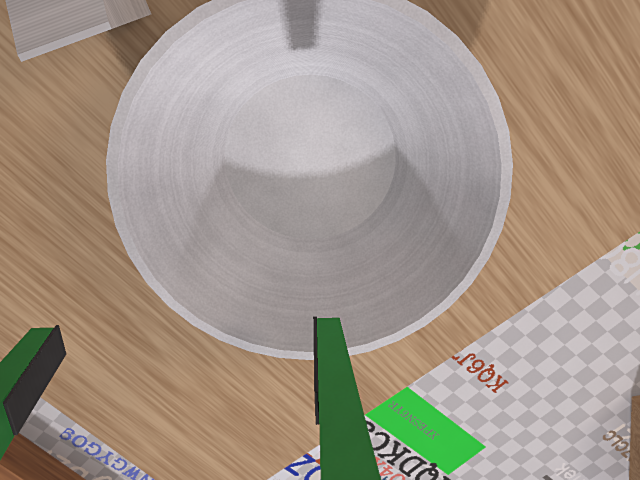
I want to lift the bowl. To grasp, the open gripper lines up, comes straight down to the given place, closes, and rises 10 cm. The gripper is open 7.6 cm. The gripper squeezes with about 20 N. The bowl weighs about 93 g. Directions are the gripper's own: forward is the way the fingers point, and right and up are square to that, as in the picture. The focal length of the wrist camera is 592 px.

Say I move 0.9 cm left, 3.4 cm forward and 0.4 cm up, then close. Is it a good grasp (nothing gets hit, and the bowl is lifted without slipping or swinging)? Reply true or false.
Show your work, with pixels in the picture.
Open fingertips: (72, 274) and (288, 267)
Their height above the table: 3.0 cm
Way in: clear.
The fingers overlap it by 0.9 cm from their tips.
Width at the pads: 1.8 cm
Once gripped, the pads press on it about 25° from head-on.
Weight: about 93 g
Center of mass: (310, 173), 5.8 cm horizontally from the middle of where it's gripped
That's more twist than the pads can resist.
Answer: false

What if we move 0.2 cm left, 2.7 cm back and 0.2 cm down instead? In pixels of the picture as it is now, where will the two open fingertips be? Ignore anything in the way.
(20, 404) and (308, 394)

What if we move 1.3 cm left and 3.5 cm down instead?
(46, 429) and (277, 421)

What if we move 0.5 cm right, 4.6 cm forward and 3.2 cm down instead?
(137, 338) and (329, 332)

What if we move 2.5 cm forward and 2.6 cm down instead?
(104, 358) and (315, 350)
